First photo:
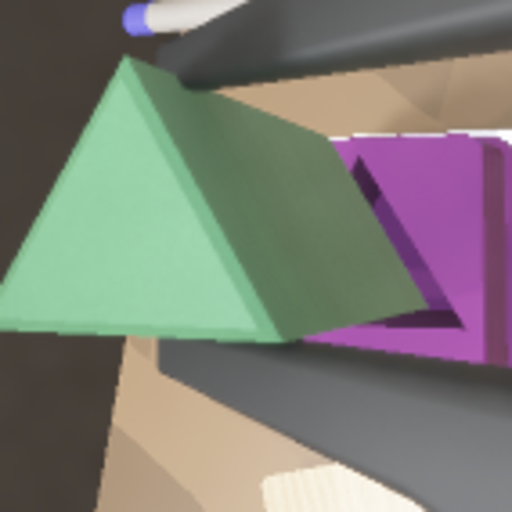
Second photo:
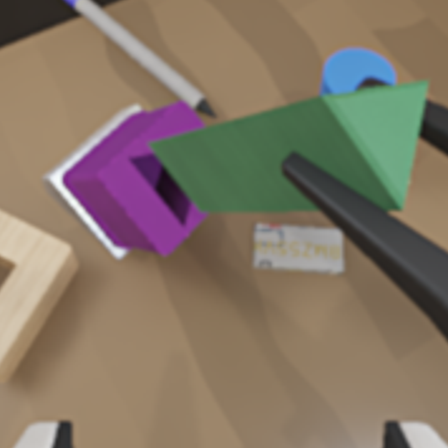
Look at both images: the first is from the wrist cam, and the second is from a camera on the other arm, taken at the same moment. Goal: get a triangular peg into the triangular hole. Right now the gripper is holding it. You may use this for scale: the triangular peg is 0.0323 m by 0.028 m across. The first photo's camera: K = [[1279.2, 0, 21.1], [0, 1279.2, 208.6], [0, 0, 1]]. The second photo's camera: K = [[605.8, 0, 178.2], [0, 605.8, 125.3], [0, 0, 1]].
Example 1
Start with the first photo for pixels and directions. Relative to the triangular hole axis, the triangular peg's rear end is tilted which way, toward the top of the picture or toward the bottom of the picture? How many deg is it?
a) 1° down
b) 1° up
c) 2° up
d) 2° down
c
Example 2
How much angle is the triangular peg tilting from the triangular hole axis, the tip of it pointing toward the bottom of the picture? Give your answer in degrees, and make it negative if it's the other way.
2
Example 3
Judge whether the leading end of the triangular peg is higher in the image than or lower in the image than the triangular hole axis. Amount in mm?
4 mm higher
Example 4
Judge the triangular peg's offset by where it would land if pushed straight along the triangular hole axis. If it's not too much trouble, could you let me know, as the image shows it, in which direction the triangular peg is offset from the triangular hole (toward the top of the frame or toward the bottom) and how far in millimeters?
Toward the top of the frame, 4 mm
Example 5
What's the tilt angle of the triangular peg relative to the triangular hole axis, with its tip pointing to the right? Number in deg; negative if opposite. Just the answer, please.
0
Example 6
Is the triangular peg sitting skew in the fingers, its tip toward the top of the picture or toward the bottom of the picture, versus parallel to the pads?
Down
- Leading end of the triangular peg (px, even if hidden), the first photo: (330,248)
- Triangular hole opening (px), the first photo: (361,269)
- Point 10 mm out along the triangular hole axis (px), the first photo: (350,271)
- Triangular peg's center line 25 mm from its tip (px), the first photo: (295,247)
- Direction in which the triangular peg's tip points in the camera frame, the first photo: [0.43, 0.03, 0.90]
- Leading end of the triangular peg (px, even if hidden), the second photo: (190,162)
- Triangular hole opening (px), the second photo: (174,176)
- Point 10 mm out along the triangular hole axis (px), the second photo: (185,175)
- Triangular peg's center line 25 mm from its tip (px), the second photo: (224,156)
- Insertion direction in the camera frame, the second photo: [-0.41, 0.10, 0.91]
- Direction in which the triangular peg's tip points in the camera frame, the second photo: [-0.43, 0.13, 0.89]
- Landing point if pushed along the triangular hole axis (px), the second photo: (177,163)
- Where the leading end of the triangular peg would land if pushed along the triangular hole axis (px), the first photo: (343,246)
